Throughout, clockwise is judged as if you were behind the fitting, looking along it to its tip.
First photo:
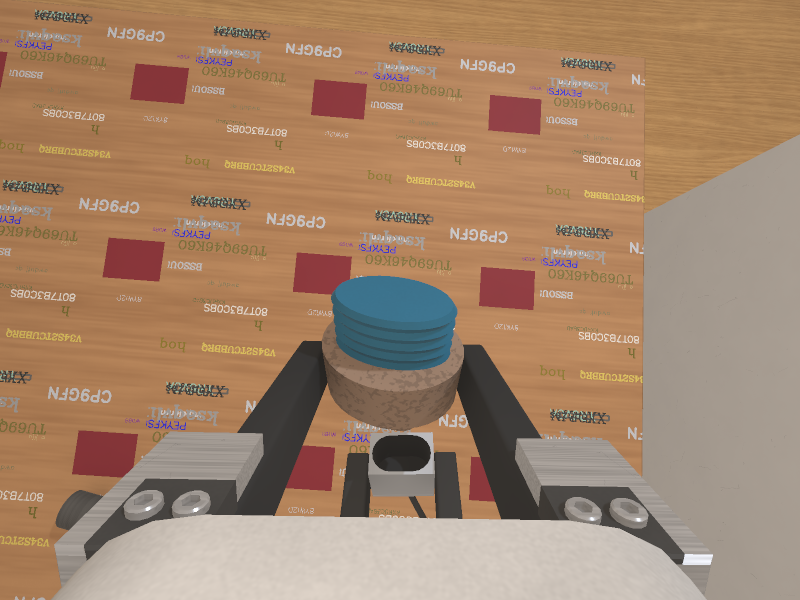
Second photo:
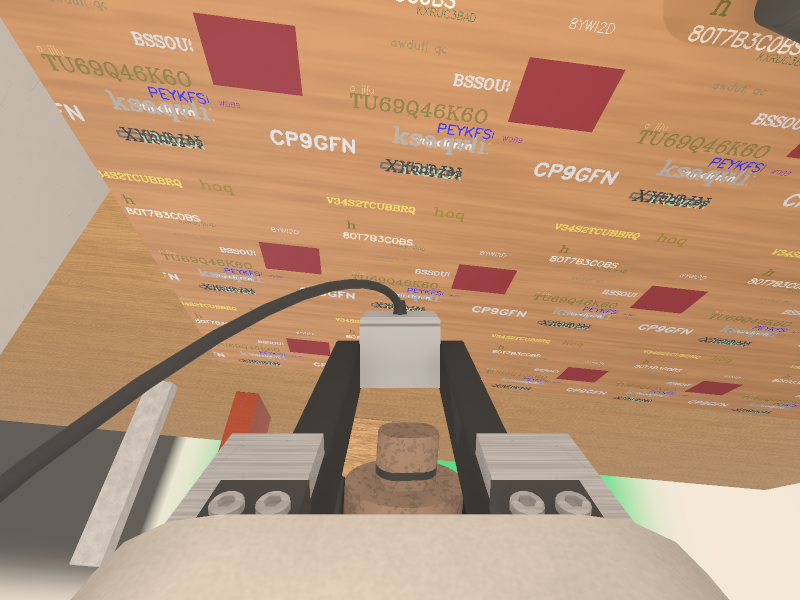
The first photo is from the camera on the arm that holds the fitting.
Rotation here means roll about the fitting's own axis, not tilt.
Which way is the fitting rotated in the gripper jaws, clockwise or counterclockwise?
Clockwise
